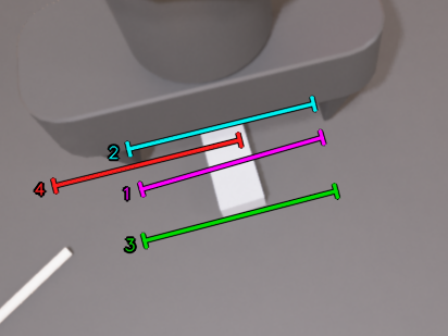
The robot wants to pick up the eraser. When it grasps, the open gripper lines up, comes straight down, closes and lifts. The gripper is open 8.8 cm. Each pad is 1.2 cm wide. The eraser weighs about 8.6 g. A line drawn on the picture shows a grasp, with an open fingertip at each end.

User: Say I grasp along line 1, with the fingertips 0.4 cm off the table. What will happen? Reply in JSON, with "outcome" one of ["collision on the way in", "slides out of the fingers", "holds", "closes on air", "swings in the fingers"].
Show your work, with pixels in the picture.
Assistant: Open fingertips: (141, 189) and (322, 137)
Way in: clear.
The fingers overlap it by 0.7 cm from their tips.
Width at the pads: 1.9 cm
Once gripped, the pads press on it head-on.
Weight: about 8.6 g
Center of mass: (230, 158), 0.2 cm horizontally from the middle of where it's gripped
The pads can hold that.
Answer: {"outcome": "holds"}
